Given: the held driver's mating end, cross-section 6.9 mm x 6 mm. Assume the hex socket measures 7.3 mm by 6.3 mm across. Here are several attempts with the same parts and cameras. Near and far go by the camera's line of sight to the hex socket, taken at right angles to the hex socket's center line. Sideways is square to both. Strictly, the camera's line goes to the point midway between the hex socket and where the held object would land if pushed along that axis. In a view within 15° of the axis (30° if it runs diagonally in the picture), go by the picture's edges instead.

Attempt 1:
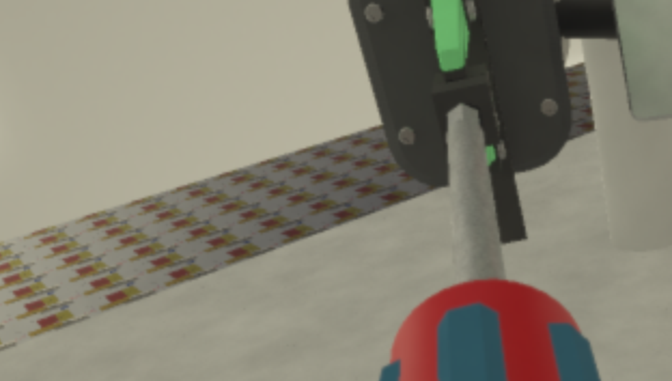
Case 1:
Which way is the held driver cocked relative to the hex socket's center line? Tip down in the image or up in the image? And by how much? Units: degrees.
5 deg up
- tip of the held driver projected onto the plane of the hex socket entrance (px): [463, 109]

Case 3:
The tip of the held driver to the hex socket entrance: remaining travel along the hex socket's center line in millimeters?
Hard to tell when looking along the axis: roughly 0 to 17 mm. A look from the side would settle it.

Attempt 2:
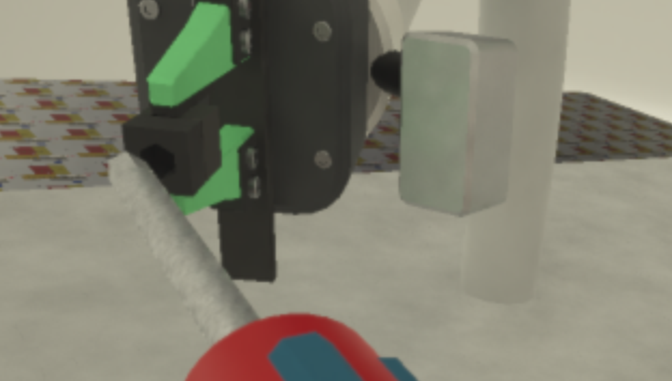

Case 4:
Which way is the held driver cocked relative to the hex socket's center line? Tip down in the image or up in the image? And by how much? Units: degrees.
4 deg up
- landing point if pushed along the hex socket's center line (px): [149, 152]
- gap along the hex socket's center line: 12 mm

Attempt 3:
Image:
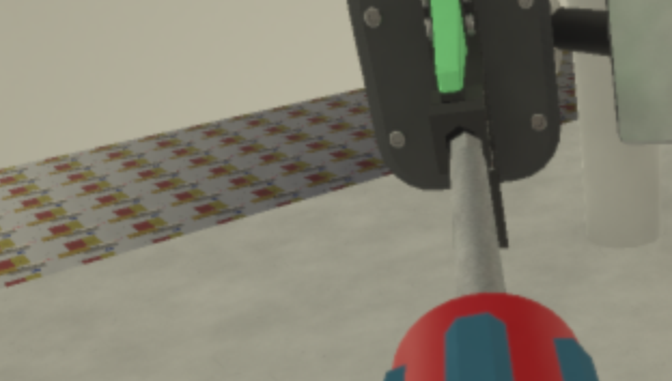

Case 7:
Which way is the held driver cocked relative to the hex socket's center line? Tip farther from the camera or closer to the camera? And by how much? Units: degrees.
1 deg closer
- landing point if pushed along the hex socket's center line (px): [466, 133]
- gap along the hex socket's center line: 12 mm

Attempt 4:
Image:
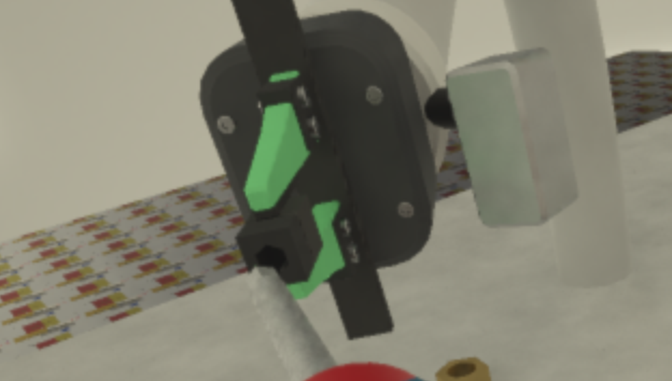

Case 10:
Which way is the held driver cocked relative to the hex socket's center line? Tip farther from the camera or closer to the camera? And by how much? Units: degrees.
18 deg farther
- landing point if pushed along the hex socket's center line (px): [276, 256]
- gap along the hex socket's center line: 14 mm

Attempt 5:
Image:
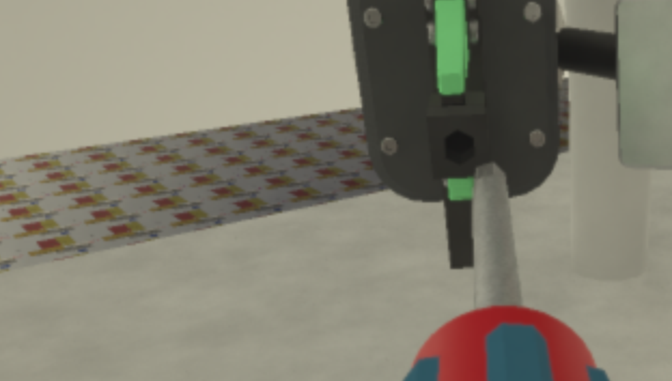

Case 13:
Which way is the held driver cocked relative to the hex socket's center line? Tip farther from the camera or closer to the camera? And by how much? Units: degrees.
0 deg
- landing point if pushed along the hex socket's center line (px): [489, 176]

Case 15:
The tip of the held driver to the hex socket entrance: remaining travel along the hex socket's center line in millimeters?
Hard to tell when looking along the axis: roughly 0 to 8 mm. A look from the side would settle it.

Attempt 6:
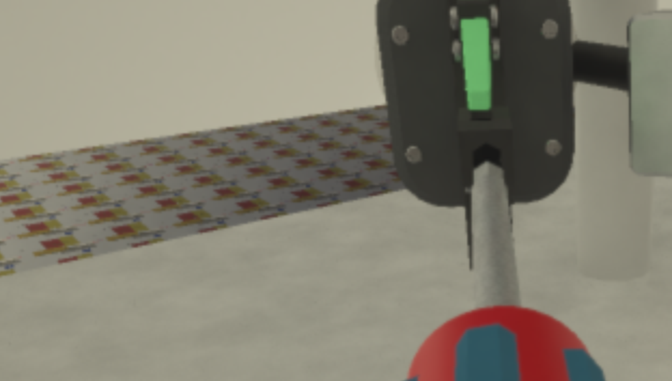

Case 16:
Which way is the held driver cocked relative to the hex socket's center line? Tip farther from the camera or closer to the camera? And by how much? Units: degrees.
0 deg
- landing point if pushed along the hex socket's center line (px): [487, 159]
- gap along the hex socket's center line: 14 mm
